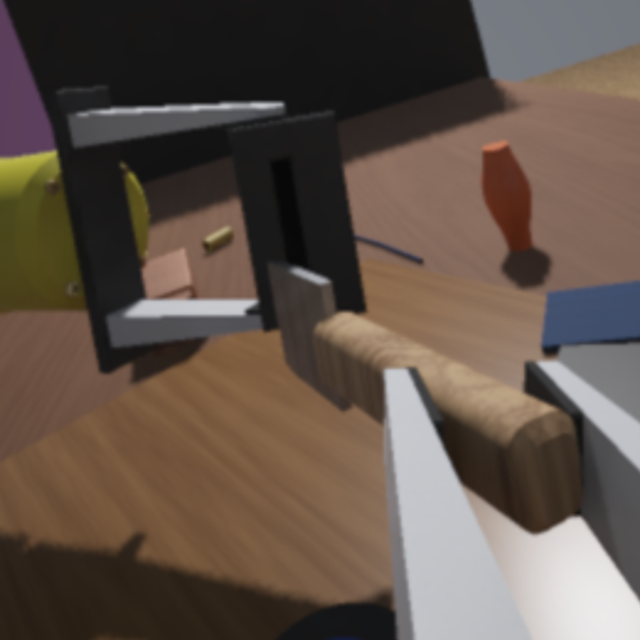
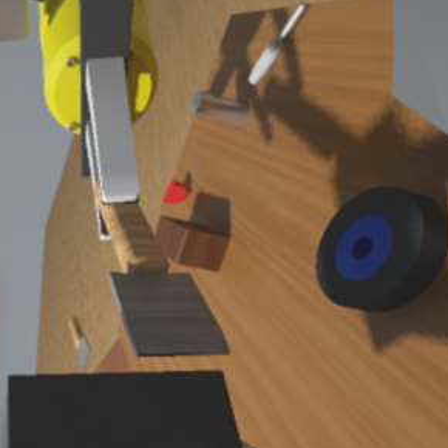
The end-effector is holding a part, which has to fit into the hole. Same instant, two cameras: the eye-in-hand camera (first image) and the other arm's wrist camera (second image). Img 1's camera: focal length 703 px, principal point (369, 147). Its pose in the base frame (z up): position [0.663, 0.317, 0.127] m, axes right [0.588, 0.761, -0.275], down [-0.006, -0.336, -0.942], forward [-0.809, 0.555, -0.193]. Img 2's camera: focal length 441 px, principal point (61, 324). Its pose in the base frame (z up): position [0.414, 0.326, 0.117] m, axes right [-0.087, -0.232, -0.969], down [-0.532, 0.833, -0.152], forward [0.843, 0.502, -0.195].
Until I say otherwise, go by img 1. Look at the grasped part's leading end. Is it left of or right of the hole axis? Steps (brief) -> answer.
Tip at (278, 312), hole at (289, 217)
Gap along the axis ≈ 6.4 mm
Pushed straight in, it lands at (278, 305)
Its miss has a component of 11.4 px left
Scale that way ≈ 3.88 px/mm
Offset = 11.4 / 3.88 = 2.9 mm
Answer: left

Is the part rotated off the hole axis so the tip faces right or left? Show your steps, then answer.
Tip at (278, 312)
50 mm back along its center line: (365, 364)
If it were straight, that would be at (273, 391)
The difference has a component of 92.7 px right
At about 5.45 px/mm, that's 92.7 / 5.45 = 17.0 mm
Its rear end leans asin(17.0 / 50) = 20° that way, so its tip points left
Answer: left

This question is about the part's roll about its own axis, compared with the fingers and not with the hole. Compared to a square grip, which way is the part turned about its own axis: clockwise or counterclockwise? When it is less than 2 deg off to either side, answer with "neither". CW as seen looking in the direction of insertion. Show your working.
Across its tip, its midline runs from (269, 262) to (287, 361)
Square in the fingers, that would run from (278, 260) to (278, 364)
So it's rolled about 10° counterclockwise
Answer: counterclockwise

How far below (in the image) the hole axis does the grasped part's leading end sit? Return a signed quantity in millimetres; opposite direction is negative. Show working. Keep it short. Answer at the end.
Tip at (278, 312), hole at (289, 217)
Gap along the axis ≈ 6.4 mm
Pushed straight in, it lands at (278, 305)
Its miss has a component of 87.6 px down in the image
Scale that way ≈ 3.82 px/mm
Offset = 87.6 / 3.82 = 22.9 mm
Answer: 22.9

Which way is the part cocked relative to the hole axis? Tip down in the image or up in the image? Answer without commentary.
down
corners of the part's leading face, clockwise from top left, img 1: (267, 262), (271, 261), (289, 361), (285, 362)
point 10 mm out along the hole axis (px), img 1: (289, 223)
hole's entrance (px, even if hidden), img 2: (101, 388)
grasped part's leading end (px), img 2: (184, 354)
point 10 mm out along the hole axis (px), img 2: (97, 354)
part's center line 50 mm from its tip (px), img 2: (139, 252)
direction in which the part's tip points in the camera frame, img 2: [0.11, 0.66, -0.74]
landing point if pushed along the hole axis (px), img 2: (189, 377)

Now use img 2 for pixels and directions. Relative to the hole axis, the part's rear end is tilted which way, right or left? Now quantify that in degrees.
left, 7 deg

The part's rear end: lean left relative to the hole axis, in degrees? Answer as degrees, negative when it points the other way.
7

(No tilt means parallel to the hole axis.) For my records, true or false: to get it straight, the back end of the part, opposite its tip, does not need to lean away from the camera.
True
